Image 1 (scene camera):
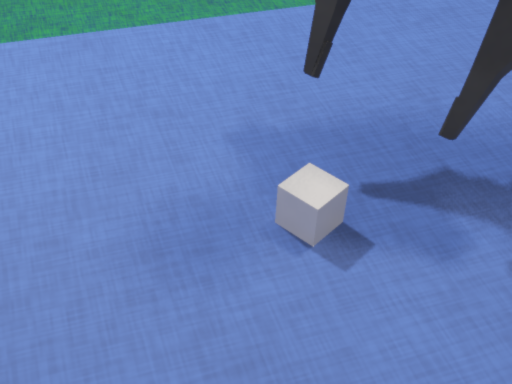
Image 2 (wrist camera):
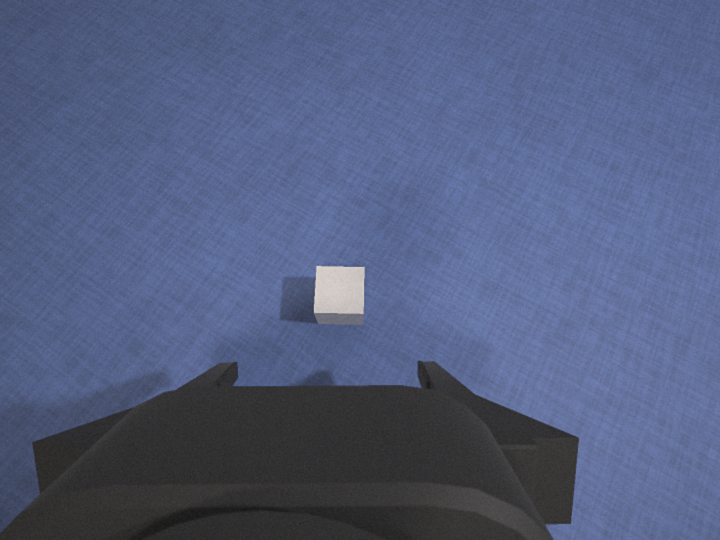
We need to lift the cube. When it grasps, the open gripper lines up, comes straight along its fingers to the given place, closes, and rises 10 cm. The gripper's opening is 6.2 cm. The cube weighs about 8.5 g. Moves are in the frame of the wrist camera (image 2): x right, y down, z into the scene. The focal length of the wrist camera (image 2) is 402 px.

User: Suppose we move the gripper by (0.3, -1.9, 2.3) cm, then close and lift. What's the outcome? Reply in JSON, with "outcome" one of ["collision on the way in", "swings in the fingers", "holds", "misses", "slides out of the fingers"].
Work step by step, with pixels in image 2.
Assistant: Open fingertips: (263, 309) and (416, 308)
Their height above the table: 2.9 cm
Way in: clear.
Between the pads: nothing. They close 0.8 cm short of it.
Answer: {"outcome": "misses"}

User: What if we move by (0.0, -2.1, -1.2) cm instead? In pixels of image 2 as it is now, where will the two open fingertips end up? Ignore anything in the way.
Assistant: (226, 311) and (422, 309)

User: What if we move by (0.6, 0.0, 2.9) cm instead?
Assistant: (273, 352) and (421, 351)

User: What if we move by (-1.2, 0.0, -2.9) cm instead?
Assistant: (162, 396) and (389, 394)

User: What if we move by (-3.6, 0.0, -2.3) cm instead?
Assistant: (87, 389) and (303, 387)

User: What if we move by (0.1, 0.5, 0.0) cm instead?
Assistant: (240, 382) and (420, 381)

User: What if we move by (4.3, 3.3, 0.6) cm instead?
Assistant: (361, 458) and (533, 456)
